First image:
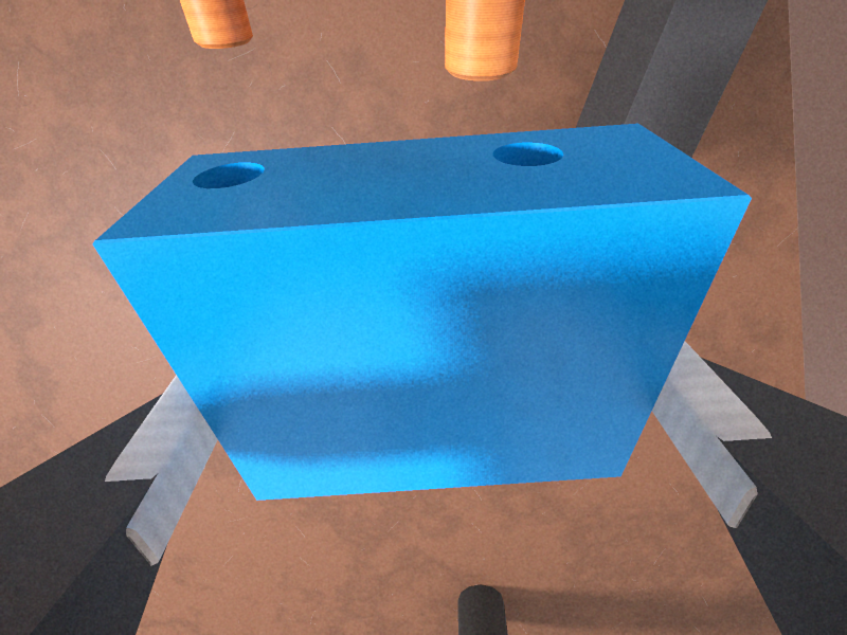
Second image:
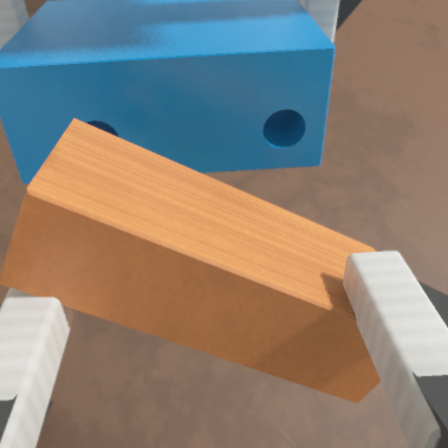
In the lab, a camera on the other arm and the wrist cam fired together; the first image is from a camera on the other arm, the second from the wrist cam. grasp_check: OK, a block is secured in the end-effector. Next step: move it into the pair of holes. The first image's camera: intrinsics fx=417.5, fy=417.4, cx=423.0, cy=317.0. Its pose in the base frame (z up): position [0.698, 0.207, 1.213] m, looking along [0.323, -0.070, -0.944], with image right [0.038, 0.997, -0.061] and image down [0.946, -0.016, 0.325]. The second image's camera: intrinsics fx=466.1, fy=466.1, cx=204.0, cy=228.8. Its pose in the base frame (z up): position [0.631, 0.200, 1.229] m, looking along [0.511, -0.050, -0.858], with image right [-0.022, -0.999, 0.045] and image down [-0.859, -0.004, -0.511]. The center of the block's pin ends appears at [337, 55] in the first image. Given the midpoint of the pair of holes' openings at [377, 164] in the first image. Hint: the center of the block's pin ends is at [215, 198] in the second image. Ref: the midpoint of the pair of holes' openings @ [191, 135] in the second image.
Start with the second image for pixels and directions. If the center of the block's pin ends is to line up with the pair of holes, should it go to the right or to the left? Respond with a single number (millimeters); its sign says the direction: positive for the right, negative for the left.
-4.0
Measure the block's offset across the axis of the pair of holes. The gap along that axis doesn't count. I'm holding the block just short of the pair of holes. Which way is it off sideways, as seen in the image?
Right.
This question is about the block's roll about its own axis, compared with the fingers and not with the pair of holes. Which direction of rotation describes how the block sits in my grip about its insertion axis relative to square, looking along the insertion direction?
Clockwise
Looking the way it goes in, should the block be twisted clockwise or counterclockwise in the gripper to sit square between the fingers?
It should be twisted counterclockwise in the gripper.
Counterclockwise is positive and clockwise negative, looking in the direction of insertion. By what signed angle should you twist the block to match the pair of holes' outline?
+29°
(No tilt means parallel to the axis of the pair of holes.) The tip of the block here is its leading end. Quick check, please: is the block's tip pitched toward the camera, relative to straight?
No
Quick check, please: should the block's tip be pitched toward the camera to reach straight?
Yes
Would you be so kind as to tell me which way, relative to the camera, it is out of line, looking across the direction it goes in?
Away from the camera
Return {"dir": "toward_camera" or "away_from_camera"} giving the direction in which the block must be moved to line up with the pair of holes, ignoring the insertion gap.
{"dir": "toward_camera"}
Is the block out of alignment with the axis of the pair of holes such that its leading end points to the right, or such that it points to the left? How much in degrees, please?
2 deg right
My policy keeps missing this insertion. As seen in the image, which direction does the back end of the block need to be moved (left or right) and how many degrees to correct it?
Right, 2 degrees
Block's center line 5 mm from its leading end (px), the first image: [330, 6]
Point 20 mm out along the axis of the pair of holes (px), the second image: [192, 188]
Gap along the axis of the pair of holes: 11.0 mm
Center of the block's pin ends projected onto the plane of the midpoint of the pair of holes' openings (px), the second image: [212, 169]
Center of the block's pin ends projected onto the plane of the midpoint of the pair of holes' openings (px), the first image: [352, 145]
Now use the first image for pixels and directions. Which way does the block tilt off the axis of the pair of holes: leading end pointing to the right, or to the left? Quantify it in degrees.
1 deg left
